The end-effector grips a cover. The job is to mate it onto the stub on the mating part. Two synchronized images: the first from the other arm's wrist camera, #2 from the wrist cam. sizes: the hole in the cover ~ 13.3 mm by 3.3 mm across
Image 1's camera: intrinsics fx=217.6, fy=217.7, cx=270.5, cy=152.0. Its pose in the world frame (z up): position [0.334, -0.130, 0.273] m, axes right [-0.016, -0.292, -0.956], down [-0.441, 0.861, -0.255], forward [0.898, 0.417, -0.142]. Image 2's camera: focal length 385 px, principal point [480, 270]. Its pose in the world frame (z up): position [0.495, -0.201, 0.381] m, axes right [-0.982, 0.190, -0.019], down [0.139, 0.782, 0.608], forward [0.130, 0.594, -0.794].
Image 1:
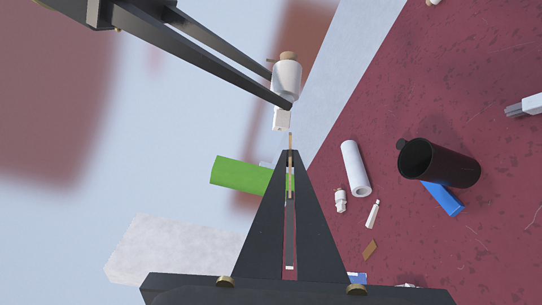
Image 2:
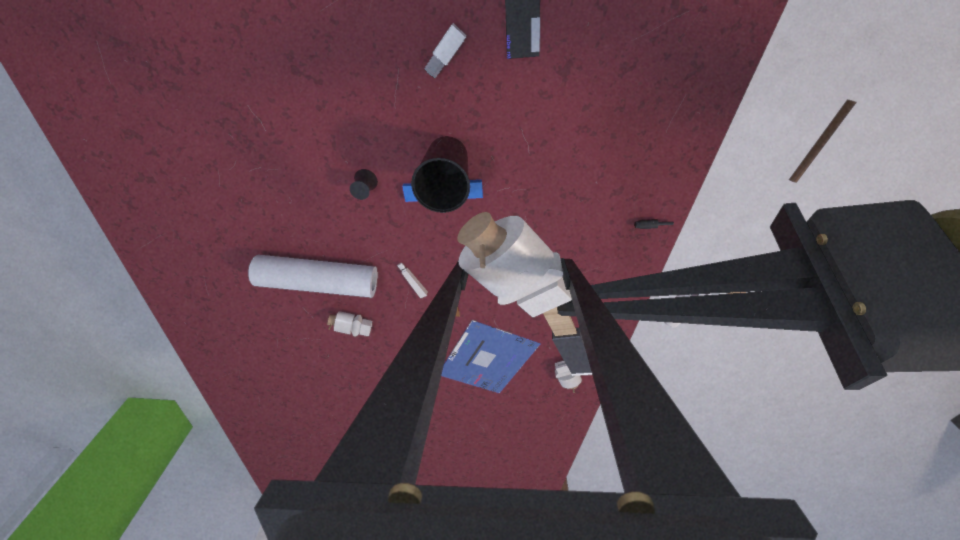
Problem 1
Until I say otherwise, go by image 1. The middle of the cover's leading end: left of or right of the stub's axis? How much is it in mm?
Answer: left, 7.6 mm
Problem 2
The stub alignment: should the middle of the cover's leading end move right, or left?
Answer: right
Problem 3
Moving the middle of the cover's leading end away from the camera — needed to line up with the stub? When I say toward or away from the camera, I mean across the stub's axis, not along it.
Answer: yes
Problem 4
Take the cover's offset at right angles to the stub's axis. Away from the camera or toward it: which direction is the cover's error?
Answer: Toward the camera.
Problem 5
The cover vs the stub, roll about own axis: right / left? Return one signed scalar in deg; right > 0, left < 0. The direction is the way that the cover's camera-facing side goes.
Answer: 8
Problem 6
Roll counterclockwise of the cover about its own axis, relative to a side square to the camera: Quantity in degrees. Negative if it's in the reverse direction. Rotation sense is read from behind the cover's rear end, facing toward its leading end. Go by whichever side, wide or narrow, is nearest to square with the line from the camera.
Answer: 6
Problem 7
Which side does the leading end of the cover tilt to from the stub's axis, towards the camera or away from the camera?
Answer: towards
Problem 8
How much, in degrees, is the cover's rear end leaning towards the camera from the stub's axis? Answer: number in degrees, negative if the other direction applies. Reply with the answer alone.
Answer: -18
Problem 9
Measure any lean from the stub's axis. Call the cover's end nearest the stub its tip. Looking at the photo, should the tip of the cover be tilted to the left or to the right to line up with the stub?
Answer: To the right.
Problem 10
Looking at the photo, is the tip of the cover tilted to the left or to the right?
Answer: To the left.
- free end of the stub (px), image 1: [290, 133]
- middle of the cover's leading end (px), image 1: [280, 129]
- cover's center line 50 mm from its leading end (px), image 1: [287, 64]
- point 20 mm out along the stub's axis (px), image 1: [290, 107]
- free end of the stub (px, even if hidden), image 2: [545, 290]
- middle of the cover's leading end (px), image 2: [550, 300]
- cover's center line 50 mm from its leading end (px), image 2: [483, 236]
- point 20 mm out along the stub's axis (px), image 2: [535, 269]
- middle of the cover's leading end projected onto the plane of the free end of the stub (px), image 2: [552, 303]
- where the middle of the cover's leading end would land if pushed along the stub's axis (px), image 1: [280, 134]
